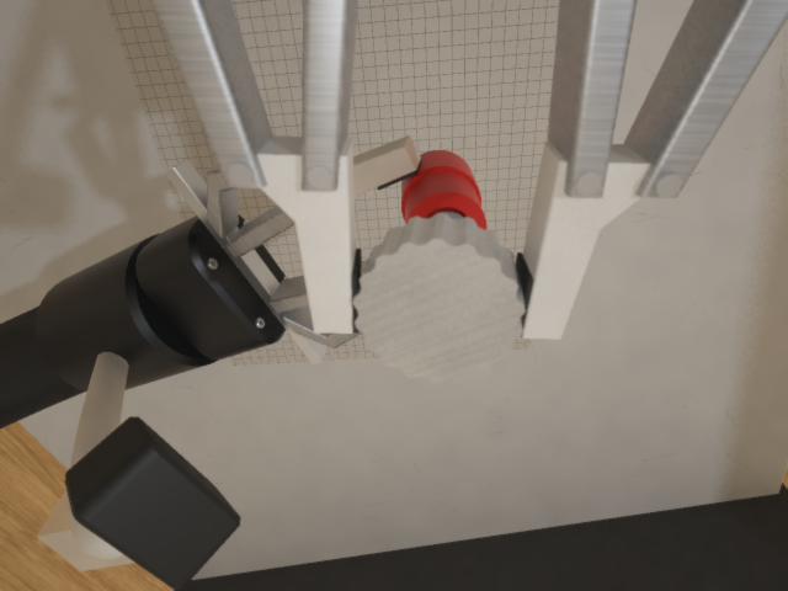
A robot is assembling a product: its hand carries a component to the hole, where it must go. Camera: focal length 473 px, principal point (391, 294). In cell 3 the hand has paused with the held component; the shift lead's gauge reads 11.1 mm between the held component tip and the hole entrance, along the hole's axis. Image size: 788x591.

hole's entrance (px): (446, 231)
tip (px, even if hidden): (447, 235)
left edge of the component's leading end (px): (423, 238)
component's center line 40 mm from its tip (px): (438, 304)
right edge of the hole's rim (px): (471, 225)
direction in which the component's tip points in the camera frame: [0.15, -0.51, 0.84]
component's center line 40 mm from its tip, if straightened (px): (460, 306)
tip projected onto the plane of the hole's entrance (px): (444, 221)
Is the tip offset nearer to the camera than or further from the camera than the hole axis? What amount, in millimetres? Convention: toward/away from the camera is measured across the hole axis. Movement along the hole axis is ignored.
nearer, 3.6 mm
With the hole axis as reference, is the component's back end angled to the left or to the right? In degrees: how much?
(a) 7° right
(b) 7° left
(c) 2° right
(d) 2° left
b
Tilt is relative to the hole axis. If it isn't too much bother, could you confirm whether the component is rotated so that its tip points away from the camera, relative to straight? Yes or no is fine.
Yes
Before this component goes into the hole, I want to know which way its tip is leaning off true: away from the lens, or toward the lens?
Away from the lens
